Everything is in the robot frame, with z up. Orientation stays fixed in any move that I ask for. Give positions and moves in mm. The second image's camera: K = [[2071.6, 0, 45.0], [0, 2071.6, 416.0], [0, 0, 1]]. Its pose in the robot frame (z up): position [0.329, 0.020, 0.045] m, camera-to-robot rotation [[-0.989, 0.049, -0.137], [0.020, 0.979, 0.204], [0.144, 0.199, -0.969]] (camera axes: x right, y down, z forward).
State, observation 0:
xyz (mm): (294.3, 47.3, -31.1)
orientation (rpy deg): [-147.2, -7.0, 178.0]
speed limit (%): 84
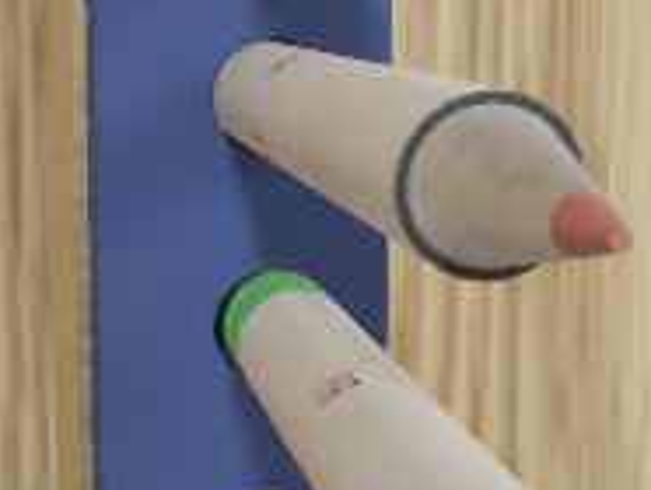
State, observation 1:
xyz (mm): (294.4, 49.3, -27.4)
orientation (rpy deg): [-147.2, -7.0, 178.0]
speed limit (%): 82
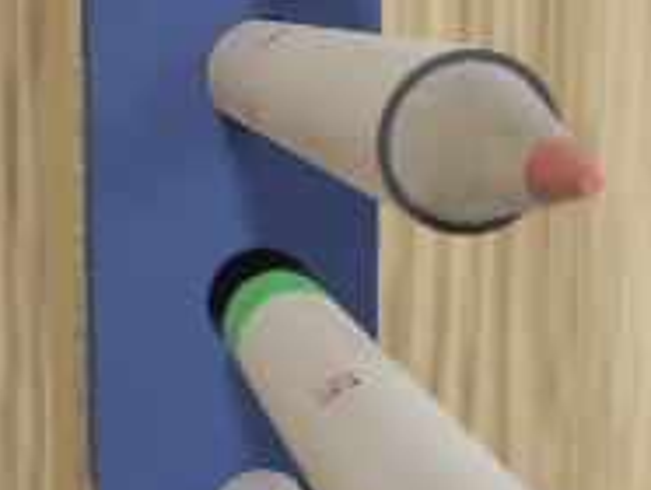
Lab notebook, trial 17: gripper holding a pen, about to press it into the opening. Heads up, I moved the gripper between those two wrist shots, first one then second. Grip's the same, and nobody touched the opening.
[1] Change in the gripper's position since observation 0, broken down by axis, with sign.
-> (0.1, 2.0, 3.7)
